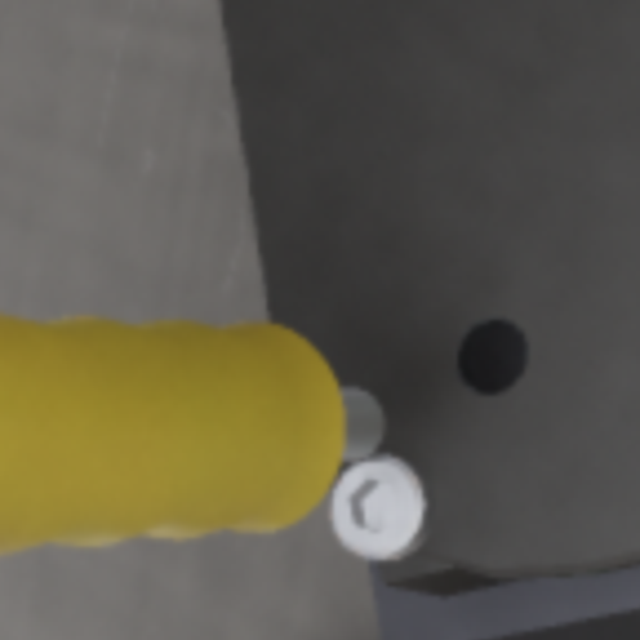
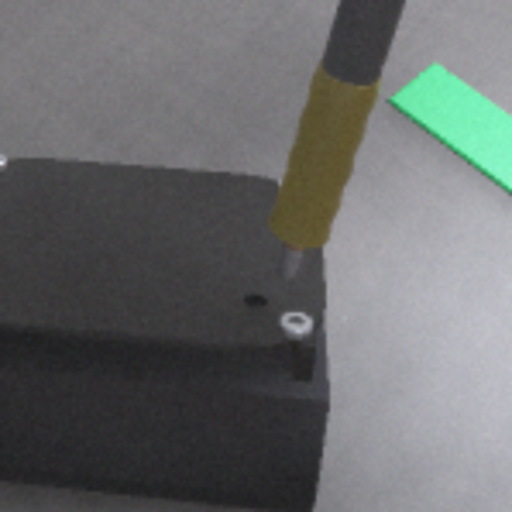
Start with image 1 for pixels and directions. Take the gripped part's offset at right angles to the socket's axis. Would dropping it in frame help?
No
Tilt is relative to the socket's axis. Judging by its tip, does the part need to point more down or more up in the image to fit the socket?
down
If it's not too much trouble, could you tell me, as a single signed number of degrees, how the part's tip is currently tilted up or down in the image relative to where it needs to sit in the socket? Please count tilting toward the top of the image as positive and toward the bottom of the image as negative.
+10°
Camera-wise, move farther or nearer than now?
Nearer
